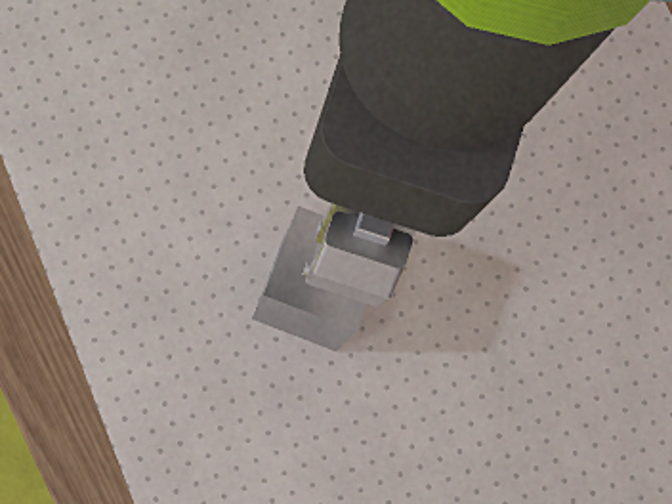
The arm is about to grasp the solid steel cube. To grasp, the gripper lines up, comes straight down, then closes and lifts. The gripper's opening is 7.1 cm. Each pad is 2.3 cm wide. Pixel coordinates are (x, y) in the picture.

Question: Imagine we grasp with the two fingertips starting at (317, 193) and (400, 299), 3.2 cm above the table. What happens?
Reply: It slips out as the fingers close.
